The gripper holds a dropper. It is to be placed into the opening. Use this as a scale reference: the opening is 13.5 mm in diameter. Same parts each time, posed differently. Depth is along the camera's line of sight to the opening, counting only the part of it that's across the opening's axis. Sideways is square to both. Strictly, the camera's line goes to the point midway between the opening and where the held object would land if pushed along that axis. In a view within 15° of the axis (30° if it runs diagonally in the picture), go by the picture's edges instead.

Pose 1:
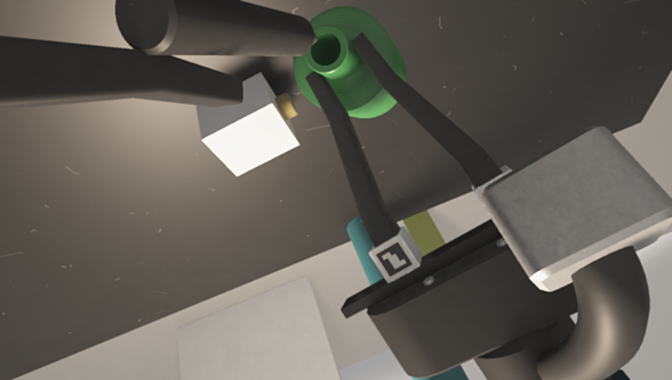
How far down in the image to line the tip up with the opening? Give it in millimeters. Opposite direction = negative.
+2
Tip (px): (315, 38)
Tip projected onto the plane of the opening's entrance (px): (325, 45)

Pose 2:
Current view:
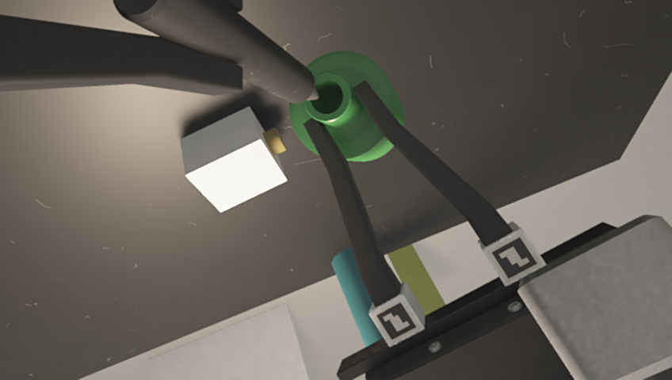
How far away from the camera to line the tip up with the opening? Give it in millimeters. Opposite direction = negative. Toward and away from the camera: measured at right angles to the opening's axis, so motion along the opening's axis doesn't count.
-4
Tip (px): (316, 96)
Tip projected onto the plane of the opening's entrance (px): (316, 96)

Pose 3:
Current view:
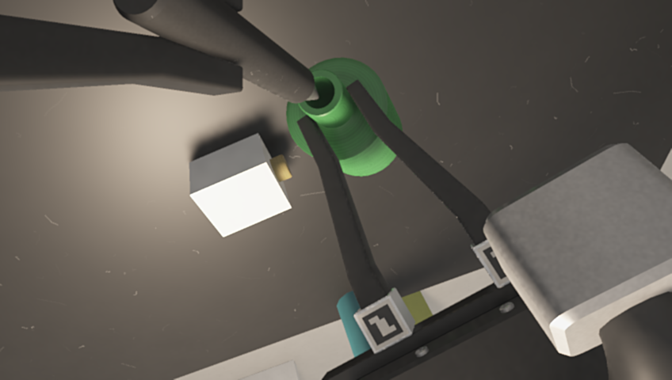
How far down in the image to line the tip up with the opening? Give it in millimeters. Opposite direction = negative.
-3
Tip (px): (316, 96)
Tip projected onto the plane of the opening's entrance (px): (319, 99)

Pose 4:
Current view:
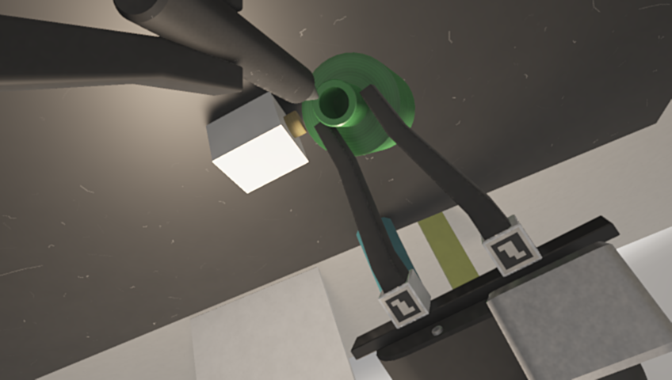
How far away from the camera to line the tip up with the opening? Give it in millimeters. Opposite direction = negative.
-4
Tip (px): (316, 96)
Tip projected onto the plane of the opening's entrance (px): (325, 98)
